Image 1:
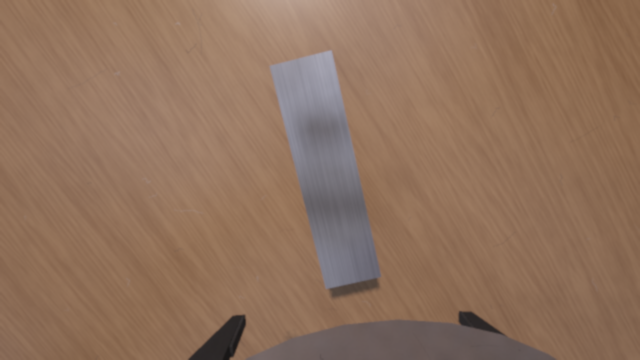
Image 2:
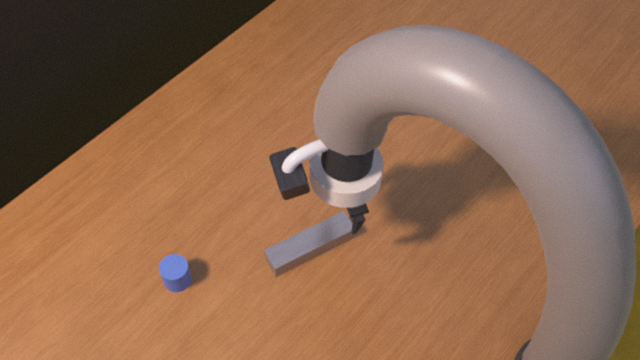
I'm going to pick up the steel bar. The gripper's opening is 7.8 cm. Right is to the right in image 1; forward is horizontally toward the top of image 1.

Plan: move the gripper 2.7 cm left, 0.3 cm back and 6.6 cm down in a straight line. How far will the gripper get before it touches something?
About 5.8 cm
